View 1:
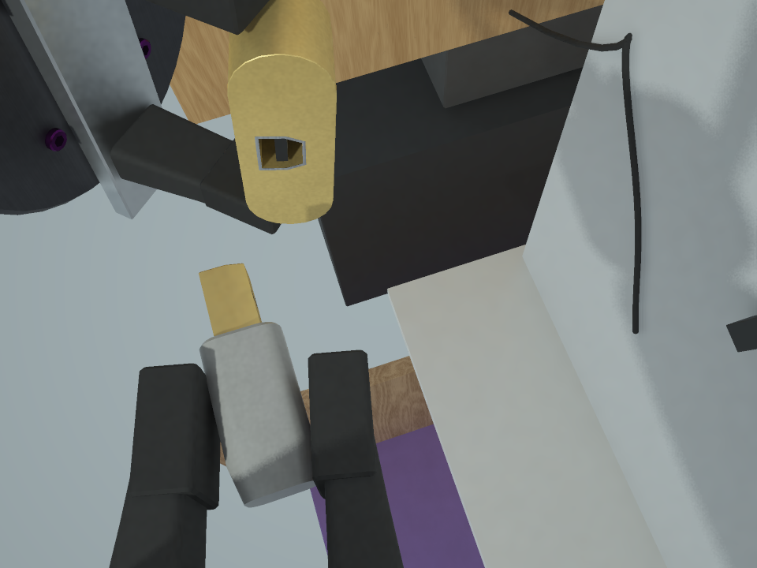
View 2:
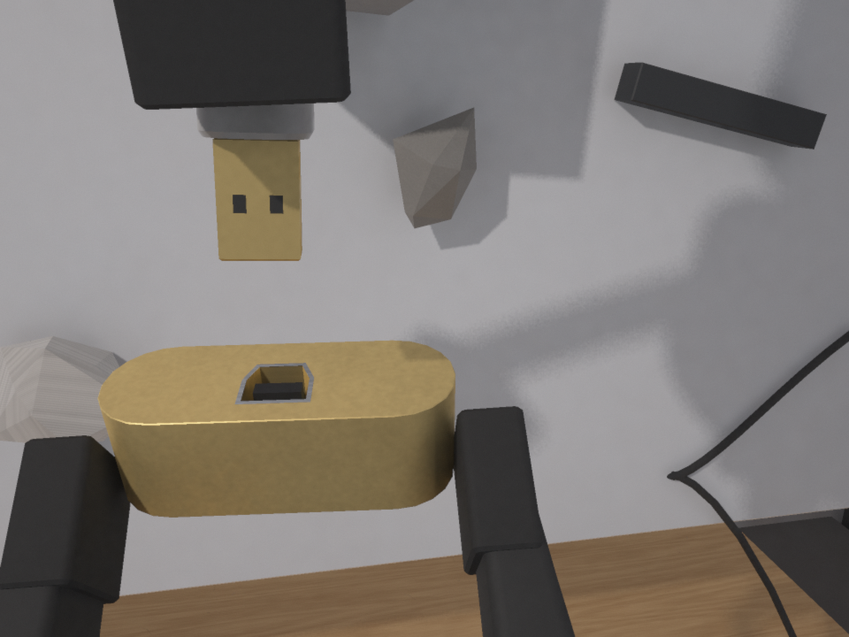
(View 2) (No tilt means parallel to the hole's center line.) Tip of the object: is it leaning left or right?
Left.
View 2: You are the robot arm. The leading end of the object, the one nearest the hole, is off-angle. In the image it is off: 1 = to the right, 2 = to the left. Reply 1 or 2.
2
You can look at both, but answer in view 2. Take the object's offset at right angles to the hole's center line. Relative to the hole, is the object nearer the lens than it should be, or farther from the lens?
Nearer
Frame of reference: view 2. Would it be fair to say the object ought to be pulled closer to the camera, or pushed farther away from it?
pushed
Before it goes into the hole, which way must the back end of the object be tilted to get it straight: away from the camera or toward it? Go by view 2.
The back end must be tilted 13° toward the camera.
